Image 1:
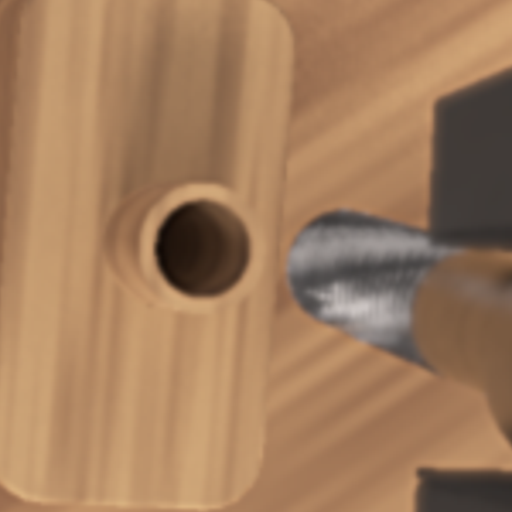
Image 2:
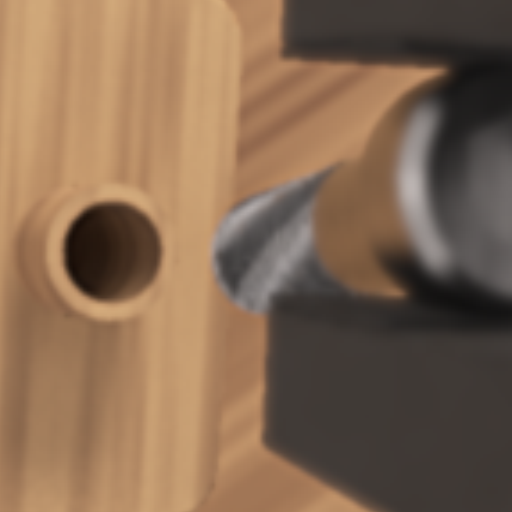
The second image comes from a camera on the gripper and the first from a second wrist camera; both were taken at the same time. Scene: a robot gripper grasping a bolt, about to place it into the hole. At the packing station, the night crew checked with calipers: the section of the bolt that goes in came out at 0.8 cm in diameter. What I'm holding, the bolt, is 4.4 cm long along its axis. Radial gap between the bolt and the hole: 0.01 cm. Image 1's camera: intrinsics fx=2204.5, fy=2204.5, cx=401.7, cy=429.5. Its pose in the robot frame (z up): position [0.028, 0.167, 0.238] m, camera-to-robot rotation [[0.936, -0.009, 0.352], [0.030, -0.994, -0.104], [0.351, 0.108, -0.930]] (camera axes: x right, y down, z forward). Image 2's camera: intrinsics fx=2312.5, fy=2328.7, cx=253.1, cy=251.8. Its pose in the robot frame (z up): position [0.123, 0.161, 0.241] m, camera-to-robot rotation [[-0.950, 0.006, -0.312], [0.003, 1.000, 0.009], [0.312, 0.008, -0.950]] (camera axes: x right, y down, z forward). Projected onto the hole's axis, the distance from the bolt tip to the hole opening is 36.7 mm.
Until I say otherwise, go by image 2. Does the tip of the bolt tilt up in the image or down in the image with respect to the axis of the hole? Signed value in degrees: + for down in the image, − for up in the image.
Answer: 5
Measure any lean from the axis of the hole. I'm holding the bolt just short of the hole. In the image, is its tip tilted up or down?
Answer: Down
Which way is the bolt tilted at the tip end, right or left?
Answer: Right
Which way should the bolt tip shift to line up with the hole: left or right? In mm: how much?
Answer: Left, 0.7 mm
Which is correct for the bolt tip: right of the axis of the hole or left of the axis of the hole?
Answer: Right
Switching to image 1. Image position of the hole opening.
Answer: (203, 249)
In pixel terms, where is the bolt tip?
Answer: (339, 266)
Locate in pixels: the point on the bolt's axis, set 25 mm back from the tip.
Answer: (497, 324)
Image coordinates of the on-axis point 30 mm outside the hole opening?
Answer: (318, 262)
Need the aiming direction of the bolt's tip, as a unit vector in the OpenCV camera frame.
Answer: [-0.38, -0.20, 0.90]
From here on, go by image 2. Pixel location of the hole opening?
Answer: (112, 252)
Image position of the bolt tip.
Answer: (267, 255)
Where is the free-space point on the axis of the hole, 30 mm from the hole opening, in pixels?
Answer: (225, 255)
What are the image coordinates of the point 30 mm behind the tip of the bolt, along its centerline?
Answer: (429, 209)
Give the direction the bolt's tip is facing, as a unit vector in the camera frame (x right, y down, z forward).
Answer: [-0.28, 0.08, 0.96]
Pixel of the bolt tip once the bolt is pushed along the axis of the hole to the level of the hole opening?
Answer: (121, 251)
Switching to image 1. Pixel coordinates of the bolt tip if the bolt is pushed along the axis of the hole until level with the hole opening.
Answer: (194, 249)
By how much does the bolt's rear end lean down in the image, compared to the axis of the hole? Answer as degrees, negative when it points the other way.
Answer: 5
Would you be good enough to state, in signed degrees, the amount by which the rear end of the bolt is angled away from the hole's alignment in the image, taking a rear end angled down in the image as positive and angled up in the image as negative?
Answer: +5°
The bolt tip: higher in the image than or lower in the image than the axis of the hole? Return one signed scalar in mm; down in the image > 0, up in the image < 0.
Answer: 0.1
